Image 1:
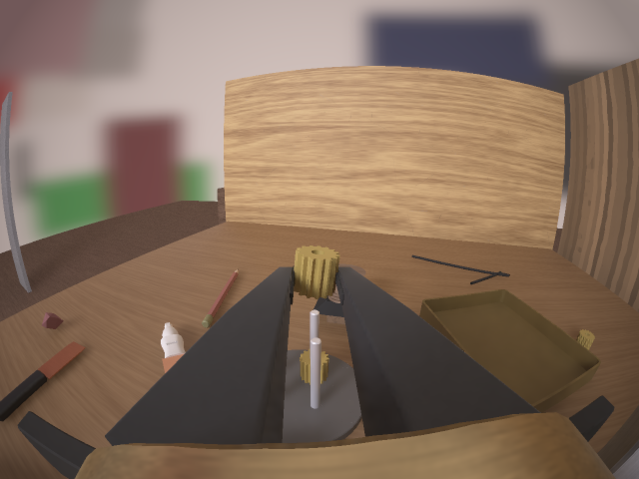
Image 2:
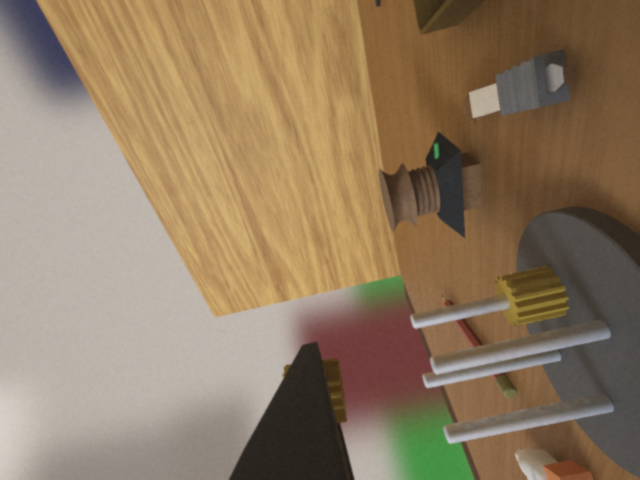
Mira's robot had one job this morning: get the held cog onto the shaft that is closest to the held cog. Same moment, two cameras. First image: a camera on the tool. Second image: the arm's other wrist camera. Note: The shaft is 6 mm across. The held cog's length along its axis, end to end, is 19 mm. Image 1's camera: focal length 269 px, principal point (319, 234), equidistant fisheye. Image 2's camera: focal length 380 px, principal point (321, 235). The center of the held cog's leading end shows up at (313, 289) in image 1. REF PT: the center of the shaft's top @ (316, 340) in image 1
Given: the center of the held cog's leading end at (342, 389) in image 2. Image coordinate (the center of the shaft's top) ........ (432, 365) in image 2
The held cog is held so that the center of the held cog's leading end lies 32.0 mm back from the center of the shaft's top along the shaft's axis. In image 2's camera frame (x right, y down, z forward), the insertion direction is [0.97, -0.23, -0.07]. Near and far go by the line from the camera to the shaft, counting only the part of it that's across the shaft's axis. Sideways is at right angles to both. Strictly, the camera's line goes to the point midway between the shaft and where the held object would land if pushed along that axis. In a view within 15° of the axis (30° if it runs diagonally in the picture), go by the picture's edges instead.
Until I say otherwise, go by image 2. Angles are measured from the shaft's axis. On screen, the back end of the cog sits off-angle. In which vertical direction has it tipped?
Up

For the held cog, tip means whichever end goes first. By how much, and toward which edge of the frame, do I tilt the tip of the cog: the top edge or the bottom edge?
4° toward the top edge

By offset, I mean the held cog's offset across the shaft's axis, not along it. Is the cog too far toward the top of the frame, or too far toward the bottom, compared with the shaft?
Too far toward the bottom

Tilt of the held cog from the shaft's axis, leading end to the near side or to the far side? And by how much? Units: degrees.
3° to the far side

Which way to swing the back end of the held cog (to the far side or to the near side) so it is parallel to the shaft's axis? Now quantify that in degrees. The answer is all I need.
3° to the far side

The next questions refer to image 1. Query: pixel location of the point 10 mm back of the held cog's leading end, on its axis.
(315, 270)

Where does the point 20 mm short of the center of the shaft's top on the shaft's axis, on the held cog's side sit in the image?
(316, 309)

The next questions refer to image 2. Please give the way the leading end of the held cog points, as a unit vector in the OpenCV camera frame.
[0.99, -0.15, -0.04]

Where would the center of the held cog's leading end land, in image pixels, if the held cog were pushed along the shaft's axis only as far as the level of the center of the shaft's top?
(433, 369)

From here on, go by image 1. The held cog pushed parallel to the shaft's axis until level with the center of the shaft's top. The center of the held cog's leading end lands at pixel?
(313, 340)

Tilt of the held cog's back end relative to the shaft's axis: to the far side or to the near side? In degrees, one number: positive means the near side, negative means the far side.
0
